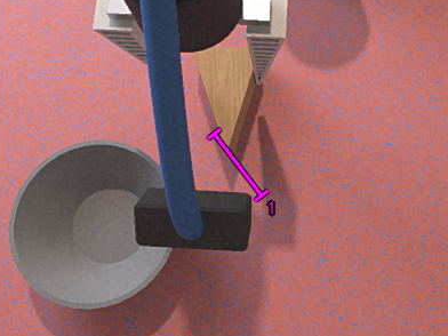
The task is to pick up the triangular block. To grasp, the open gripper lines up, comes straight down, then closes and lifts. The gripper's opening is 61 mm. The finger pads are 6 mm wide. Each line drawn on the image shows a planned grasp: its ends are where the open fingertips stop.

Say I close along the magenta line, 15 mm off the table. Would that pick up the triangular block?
No
